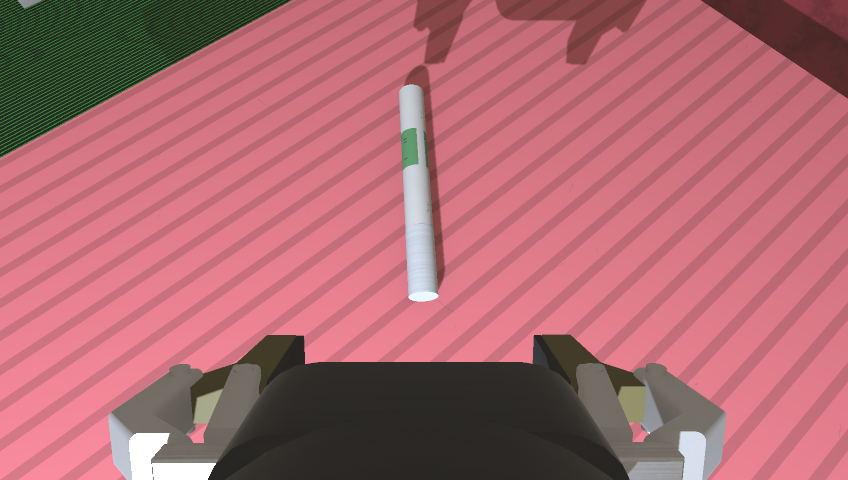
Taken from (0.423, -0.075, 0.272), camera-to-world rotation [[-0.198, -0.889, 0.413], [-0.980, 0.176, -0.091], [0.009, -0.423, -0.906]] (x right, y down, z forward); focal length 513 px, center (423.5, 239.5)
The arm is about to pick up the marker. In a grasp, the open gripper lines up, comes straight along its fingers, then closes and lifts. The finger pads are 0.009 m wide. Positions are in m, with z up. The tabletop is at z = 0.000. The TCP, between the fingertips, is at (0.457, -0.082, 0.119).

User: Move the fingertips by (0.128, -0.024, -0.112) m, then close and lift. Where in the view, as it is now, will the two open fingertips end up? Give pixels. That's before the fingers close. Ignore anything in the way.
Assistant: (360, 176) and (473, 176)

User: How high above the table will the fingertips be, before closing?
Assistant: 0.007 m

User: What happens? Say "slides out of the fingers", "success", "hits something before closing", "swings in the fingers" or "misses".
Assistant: success
